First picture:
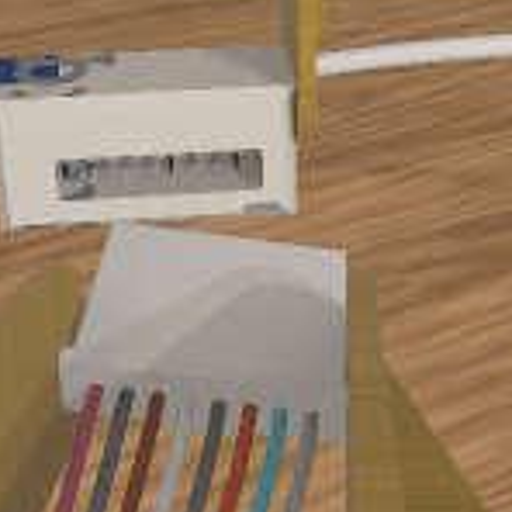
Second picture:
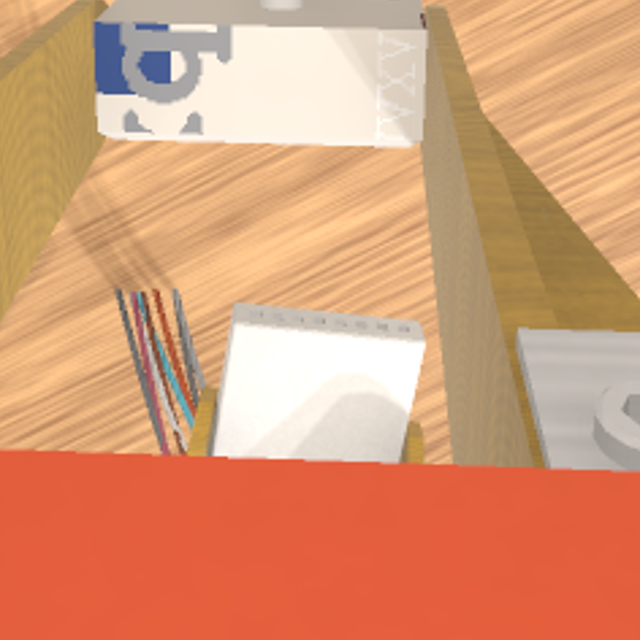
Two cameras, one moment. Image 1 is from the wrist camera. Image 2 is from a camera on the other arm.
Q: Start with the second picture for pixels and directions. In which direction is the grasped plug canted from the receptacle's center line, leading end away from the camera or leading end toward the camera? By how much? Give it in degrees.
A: toward, 1°

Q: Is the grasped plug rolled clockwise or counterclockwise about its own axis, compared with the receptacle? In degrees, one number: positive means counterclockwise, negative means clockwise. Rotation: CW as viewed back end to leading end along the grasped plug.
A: -7

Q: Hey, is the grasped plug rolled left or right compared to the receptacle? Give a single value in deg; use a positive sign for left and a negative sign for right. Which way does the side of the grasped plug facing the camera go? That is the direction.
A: -7

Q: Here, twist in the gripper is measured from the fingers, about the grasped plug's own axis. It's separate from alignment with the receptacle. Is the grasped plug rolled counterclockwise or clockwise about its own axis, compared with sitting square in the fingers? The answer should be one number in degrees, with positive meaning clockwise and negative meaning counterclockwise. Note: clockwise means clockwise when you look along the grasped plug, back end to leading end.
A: +7

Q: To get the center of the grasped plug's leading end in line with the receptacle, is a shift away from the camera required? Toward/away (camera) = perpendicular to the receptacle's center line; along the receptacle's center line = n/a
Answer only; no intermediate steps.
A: yes

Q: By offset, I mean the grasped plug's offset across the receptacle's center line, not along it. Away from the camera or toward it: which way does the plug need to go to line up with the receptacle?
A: away

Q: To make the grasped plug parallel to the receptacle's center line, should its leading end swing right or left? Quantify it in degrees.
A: left, 9°

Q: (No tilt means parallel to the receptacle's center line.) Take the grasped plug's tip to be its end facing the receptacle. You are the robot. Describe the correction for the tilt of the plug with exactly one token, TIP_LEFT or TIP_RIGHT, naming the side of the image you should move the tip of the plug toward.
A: TIP_LEFT
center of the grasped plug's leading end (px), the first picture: (227, 255)
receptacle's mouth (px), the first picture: (160, 175)
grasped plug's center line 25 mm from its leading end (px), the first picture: (206, 387)
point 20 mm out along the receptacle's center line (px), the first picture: (164, 250)
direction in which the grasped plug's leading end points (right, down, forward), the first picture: [0.06, -0.52, 0.85]
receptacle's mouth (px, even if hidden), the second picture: (281, 117)
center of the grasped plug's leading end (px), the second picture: (329, 321)
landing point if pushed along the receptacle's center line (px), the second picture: (333, 128)
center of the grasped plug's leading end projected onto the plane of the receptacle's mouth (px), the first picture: (212, 145)

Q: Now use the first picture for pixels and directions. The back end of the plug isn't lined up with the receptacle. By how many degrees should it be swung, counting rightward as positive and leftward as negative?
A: +9°

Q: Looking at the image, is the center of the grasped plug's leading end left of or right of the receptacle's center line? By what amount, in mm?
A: right, 7 mm

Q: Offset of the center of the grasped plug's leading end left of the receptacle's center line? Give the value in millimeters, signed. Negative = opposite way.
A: -7
